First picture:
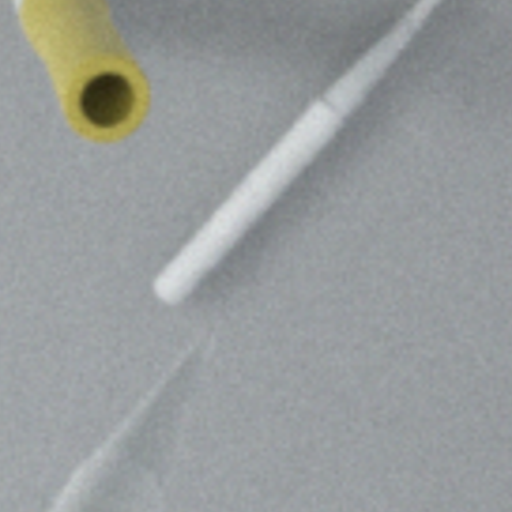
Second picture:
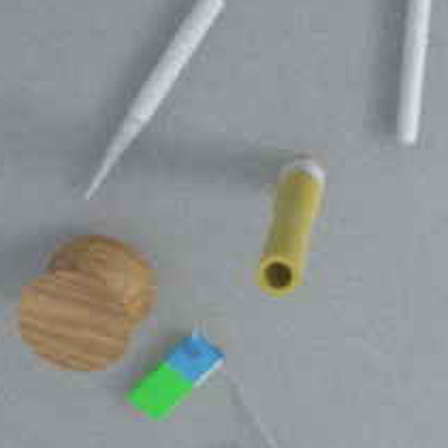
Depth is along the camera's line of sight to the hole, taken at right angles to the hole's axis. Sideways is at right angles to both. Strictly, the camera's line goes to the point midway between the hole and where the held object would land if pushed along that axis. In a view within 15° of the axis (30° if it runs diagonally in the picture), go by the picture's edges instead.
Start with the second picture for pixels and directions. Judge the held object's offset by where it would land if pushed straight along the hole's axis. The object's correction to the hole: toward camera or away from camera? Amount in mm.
Away from camera, 7.0 mm.

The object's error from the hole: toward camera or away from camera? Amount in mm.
Toward camera, 7.0 mm.

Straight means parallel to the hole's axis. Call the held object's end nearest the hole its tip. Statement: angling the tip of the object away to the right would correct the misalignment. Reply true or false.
true

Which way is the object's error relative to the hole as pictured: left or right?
Left

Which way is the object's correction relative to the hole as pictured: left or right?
Right

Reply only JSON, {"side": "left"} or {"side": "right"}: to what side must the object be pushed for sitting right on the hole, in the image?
{"side": "right"}
